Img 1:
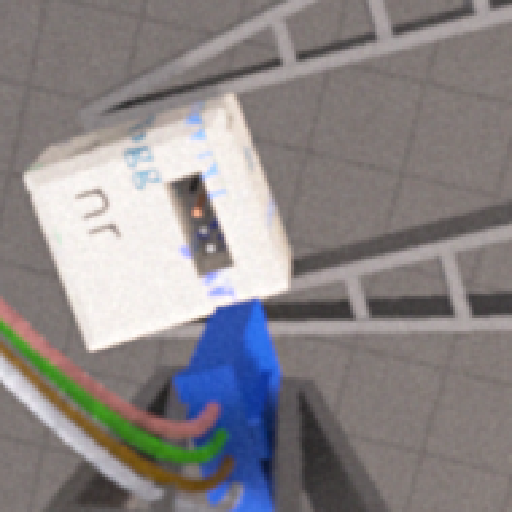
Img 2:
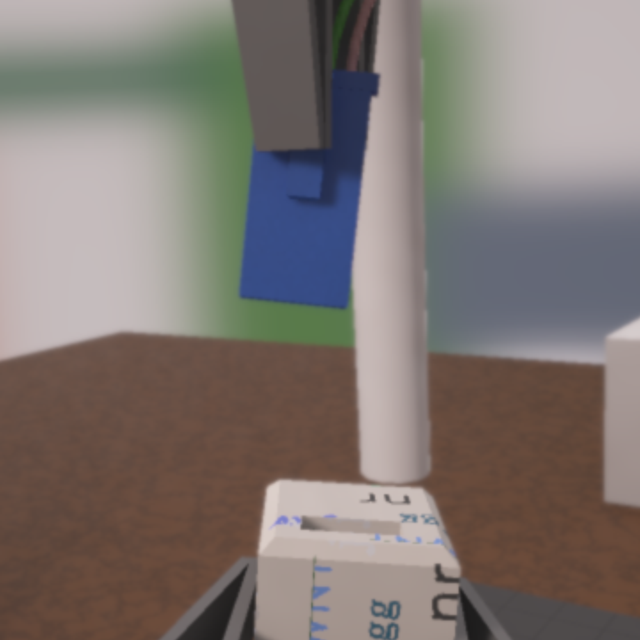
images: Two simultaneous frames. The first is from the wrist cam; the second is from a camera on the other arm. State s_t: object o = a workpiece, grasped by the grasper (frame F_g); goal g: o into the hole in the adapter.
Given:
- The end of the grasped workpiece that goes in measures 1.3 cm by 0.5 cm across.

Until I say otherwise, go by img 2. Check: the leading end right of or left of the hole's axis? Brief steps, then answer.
Leading end at (294, 302), hole at (351, 525)
Gap along the axis ≈ 29.8 mm
Pushed straight in, it lands at (281, 536)
Its miss has a component of 69.4 px left
Scale that way ≈ 7.78 px/mm
Offset = 69.4 / 7.78 = 8.9 mm
So: left

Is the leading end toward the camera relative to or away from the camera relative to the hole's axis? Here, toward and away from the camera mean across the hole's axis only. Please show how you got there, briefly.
Img 2: leading end at (294, 302), hole at (351, 525)
Img 1: leading end at (252, 357), hole at (199, 224)
Let g be the gap along the axis, d the offset away from img 2's camera, and s the offset to the right in img 2
s ≈ -8.9 mm
In img 2 it looks 26.0 mm out along the axis: 0.94 g + 0.34 d + 0.01 s = 26.0
In img 1 it looks 9.9 mm across the axis (right is positive): -0.81 d - 0.58 s = 9.9
Solving: g = 29.9 mm, d = -5.8 mm
So: toward

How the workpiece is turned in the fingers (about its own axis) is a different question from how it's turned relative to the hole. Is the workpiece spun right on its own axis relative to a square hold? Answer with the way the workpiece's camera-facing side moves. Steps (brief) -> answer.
Across its leading end, its midline runs from (241, 296) to (347, 308)
Square in the fingers, that would run from (246, 295) to (344, 309)
So it's rolled about 20° right
So: yes

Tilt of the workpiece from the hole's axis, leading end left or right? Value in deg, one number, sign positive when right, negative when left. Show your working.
Leading end at (294, 302)
10 mm back along its center line: (302, 219)
If it were straight, that would be at (298, 219)
The difference has a component of 4.0 px right
At about 8.38 px/mm, that's 4.0 / 8.38 = 0.5 mm
Its rear end leans asin(0.5 / 10) = 3° that way, so its leading end points left
So: -3

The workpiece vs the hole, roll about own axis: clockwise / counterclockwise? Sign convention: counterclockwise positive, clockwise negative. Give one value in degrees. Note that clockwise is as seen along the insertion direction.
-4

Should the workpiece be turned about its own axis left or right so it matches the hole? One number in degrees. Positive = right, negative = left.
4

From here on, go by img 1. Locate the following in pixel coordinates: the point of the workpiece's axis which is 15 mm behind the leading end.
(238, 403)

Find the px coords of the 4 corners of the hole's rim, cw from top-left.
(161, 182), (201, 169), (237, 266), (197, 279)

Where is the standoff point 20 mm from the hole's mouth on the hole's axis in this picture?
(185, 269)

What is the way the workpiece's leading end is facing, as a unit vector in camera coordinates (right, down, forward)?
[0.20, -0.07, 0.98]

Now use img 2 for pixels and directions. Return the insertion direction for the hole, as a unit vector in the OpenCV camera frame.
[-0.05, 0.98, 0.18]

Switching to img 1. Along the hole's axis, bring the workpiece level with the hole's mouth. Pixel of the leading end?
(263, 277)
